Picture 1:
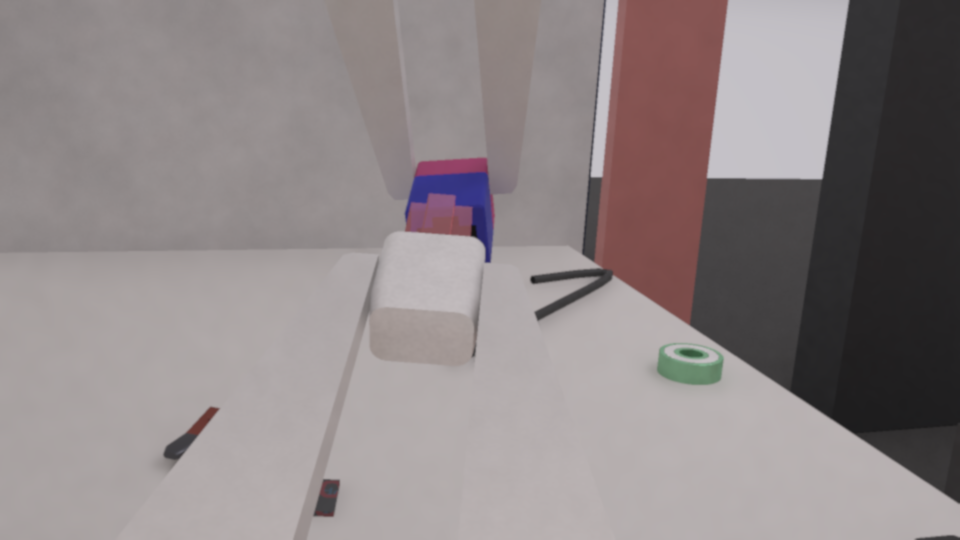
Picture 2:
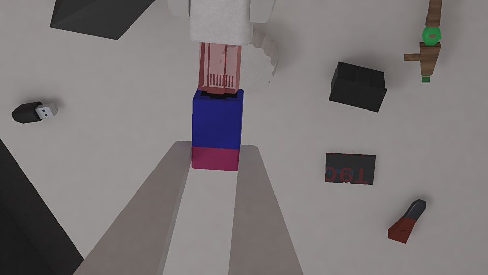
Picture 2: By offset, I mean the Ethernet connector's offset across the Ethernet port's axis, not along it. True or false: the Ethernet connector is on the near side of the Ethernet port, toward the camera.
True

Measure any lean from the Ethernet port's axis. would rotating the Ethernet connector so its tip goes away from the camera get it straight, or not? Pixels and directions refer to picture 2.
yes

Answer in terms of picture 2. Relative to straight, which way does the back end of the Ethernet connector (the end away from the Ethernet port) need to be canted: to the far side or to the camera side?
Camera side
